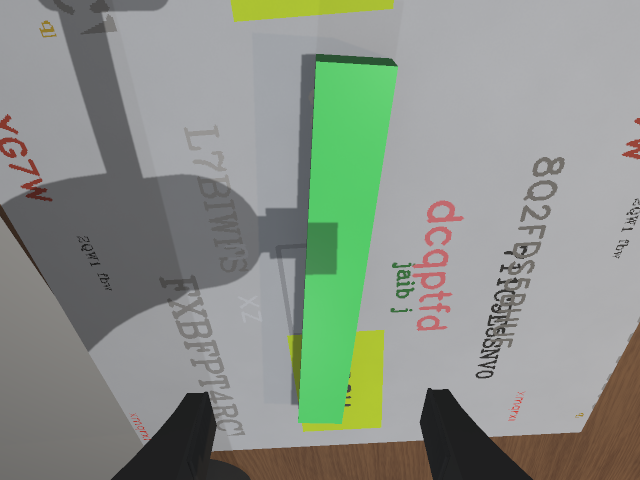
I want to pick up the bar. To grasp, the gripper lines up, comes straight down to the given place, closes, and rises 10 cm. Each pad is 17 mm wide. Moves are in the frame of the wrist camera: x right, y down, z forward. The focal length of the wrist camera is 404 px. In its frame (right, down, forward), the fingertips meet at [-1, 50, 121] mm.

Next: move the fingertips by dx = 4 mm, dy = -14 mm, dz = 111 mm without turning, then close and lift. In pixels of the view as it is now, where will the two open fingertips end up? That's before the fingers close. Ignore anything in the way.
[270, 303] and [380, 301]

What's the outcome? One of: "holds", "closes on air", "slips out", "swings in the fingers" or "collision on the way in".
holds

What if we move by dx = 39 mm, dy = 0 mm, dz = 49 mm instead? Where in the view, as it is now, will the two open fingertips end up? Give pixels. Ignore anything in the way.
[335, 359] and [484, 357]

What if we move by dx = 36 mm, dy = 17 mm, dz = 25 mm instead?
[331, 426] and [505, 423]

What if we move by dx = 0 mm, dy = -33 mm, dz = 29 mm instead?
[233, 288] and [403, 286]

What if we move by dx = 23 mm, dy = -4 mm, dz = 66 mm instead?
[300, 340] and [436, 338]
